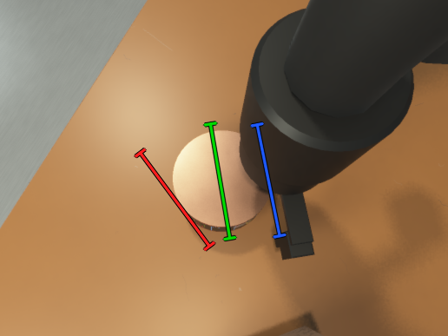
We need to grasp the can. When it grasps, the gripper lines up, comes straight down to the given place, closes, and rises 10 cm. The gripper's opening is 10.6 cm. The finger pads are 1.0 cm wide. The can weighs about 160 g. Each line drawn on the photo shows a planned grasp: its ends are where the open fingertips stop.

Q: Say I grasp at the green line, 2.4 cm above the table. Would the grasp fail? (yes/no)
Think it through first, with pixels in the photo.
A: Open fingertips: (210, 124) and (229, 238)
Way in: clear.
The fingers overlap it by 1.1 cm from their tips.
Width at the pads: 8.4 cm
Once gripped, the pads press on it head-on.
Weight: about 160 g
Center of mass: (222, 182), 0.2 cm horizontally from the middle of where it's gripped
The pads can hold that.
Answer: no
